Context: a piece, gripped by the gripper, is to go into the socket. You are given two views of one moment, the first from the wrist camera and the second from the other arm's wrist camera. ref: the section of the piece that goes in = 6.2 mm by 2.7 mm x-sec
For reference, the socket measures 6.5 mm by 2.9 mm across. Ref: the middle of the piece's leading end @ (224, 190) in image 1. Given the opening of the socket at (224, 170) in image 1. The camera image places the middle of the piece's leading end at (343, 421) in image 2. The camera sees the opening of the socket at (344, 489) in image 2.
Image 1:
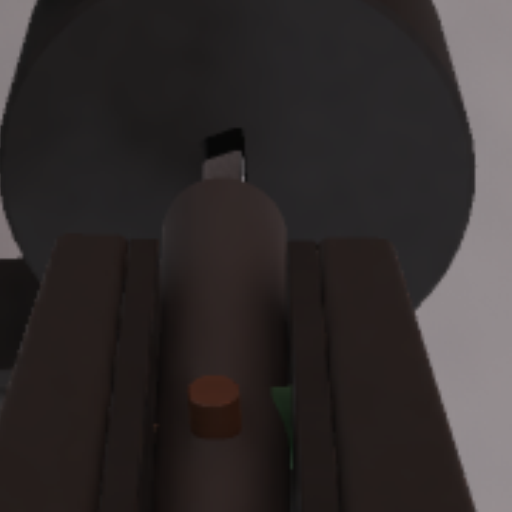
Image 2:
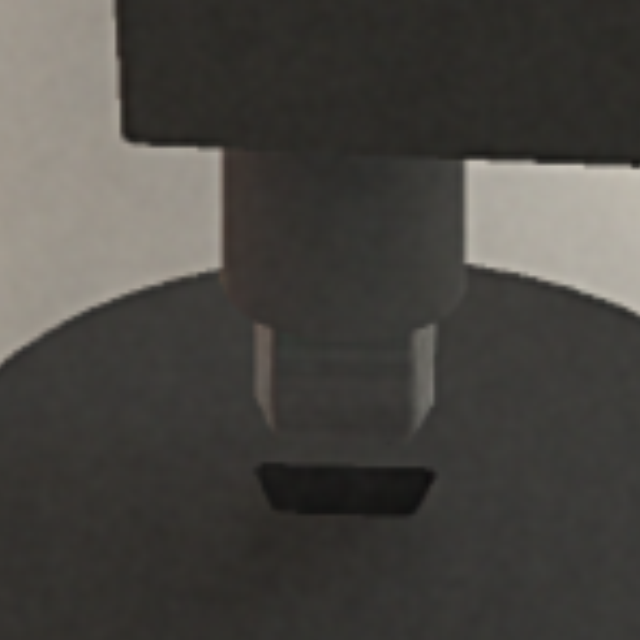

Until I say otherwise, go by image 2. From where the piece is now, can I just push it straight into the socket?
Yes. It's lined up and straight, so push it straight in.
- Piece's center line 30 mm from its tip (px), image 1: (221, 489)
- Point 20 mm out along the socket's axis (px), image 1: (222, 340)
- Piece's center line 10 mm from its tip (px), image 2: (343, 165)
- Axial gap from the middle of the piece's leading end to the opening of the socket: 2.8 mm
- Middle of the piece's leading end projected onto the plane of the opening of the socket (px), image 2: (343, 489)
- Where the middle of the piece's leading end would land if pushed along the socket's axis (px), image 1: (224, 170)
